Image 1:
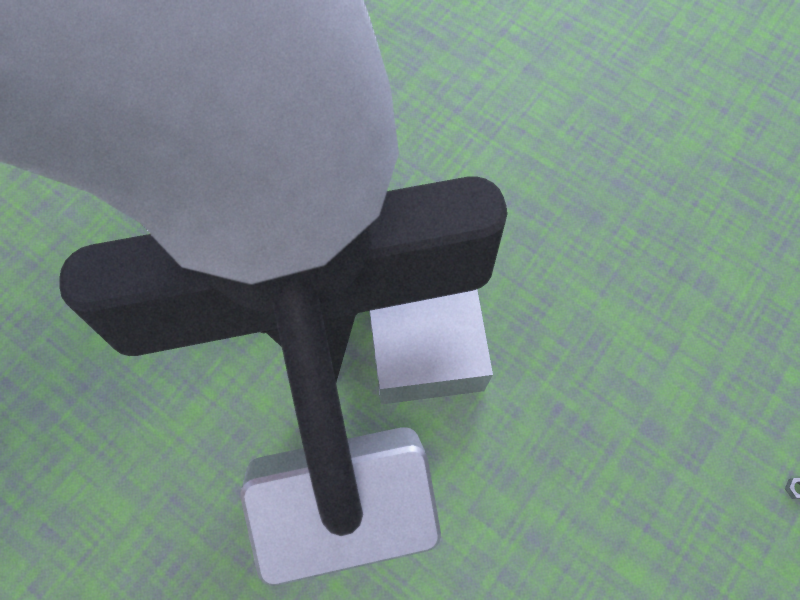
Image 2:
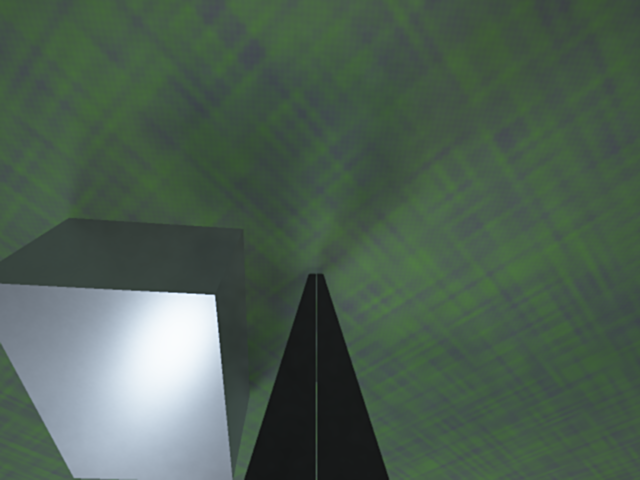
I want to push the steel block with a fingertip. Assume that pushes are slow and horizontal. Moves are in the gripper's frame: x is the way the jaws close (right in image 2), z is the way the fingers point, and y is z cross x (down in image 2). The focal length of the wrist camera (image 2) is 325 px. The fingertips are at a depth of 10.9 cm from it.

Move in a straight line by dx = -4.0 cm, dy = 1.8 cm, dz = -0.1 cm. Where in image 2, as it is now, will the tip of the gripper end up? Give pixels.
[204, 322]

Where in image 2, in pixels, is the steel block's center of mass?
[155, 357]

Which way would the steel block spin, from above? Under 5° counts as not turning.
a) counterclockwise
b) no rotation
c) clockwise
b
